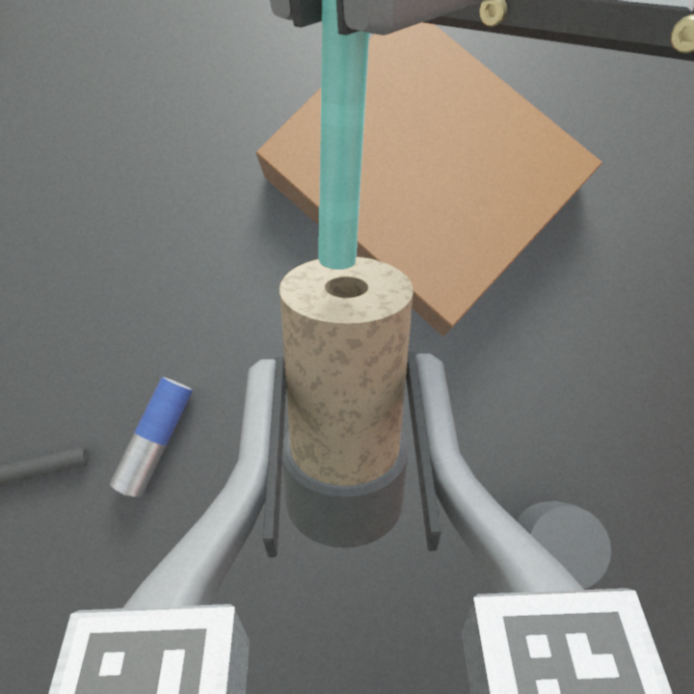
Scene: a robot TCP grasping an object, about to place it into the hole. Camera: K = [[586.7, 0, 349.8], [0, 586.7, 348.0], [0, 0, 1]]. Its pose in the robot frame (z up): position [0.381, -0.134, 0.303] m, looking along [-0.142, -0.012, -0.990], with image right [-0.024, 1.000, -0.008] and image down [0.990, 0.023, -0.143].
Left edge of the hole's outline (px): x=324, y=286
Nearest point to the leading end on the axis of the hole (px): x=346, y=248
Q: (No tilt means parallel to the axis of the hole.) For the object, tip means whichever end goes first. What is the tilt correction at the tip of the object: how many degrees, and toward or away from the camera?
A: 2° toward the camera
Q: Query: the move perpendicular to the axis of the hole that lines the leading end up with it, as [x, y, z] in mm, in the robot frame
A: [-2.5, 1.2, -2.6]
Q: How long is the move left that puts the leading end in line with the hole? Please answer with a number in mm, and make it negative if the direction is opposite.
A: -1.3
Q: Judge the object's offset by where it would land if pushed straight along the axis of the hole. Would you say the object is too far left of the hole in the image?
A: Yes
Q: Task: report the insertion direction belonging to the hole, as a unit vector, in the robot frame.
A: [0.72, 0.00, -0.69]
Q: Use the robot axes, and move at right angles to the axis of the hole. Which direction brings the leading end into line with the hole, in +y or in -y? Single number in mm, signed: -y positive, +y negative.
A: -1.2
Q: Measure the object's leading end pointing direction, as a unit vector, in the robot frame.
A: [0.70, -0.04, -0.72]
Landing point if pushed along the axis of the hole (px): x=337, y=299
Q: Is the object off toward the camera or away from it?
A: toward
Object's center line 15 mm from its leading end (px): x=341, y=146
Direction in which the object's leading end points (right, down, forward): [-0.05, 0.79, 0.61]
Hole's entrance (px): x=346, y=286
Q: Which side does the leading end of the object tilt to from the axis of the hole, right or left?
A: Left
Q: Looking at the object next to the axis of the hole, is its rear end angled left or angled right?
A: Right
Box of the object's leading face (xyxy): [318, 251, 356, 269]
